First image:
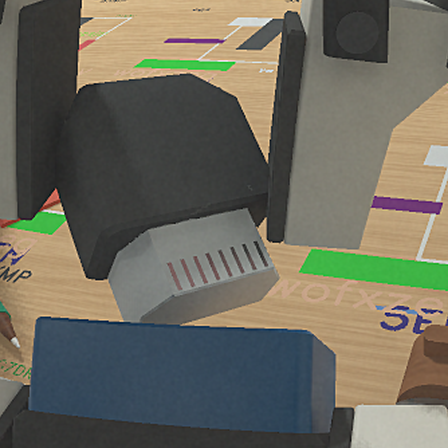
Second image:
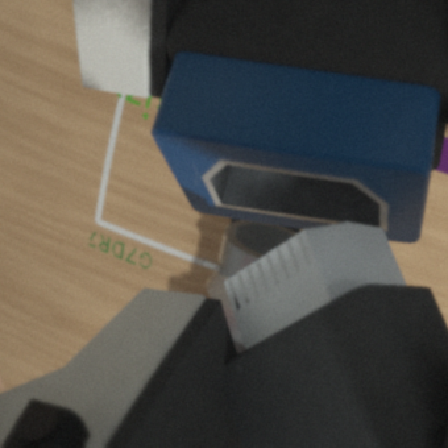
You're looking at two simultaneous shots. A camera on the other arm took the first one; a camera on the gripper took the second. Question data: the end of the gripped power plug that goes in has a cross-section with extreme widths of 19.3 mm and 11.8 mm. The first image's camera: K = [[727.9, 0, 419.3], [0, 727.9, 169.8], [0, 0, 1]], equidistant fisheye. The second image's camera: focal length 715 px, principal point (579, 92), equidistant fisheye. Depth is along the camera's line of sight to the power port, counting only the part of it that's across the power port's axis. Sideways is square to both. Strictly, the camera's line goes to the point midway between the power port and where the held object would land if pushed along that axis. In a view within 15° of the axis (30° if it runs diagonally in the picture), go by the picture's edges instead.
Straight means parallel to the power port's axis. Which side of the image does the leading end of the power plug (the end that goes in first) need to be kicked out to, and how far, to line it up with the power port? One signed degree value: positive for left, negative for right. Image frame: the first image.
27°
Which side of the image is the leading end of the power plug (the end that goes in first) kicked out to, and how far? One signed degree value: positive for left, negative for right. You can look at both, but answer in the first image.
-27°
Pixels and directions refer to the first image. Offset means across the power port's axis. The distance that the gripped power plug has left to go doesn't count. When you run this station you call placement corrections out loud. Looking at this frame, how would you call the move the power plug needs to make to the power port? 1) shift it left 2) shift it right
1
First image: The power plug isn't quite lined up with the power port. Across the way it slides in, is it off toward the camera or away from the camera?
away
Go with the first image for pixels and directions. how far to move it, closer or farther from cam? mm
closer, 6 mm
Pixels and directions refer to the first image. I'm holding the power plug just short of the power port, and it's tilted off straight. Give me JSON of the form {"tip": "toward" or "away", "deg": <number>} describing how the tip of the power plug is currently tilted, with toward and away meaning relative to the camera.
{"tip": "toward", "deg": 9}
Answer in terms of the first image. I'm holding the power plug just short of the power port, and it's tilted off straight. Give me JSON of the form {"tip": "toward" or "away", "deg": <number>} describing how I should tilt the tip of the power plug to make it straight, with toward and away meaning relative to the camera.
{"tip": "away", "deg": 9}
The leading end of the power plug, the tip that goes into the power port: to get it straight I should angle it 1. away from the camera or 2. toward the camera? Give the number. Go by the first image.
1
